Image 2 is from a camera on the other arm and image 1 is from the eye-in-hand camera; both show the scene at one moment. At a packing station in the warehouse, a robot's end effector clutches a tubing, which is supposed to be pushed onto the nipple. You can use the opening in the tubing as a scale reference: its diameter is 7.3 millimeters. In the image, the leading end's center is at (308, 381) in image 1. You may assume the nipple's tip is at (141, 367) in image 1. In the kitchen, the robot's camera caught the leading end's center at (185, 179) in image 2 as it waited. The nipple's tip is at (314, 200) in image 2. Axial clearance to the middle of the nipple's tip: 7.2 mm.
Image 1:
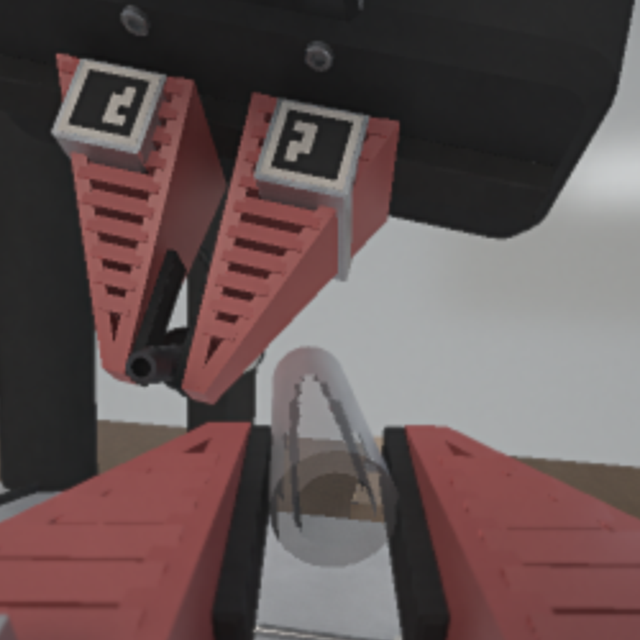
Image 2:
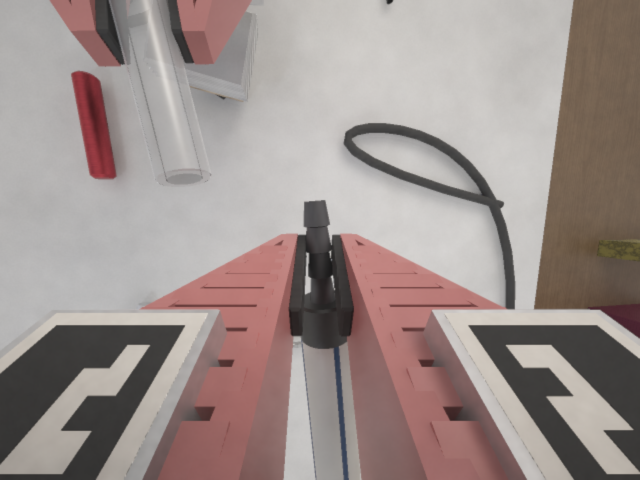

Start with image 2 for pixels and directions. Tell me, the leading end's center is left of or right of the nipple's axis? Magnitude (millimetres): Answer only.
29.0 mm left
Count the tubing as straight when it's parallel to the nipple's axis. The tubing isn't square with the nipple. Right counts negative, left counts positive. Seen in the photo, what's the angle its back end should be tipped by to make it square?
-7°
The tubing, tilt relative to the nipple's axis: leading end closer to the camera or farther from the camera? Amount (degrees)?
10° closer
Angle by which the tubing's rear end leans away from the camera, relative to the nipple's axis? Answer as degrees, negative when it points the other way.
10
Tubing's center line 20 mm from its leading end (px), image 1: (317, 423)
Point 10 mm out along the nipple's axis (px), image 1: (118, 371)
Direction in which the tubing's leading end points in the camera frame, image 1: [-0.07, -0.35, 0.93]
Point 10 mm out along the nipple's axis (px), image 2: (311, 159)
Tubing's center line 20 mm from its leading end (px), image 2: (162, 92)
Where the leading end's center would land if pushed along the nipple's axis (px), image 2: (190, 211)
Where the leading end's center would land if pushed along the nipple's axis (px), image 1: (311, 378)
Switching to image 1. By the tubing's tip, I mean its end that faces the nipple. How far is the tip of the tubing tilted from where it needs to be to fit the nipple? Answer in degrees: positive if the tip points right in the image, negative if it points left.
-7°
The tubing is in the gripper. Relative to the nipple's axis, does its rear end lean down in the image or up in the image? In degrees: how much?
10° down
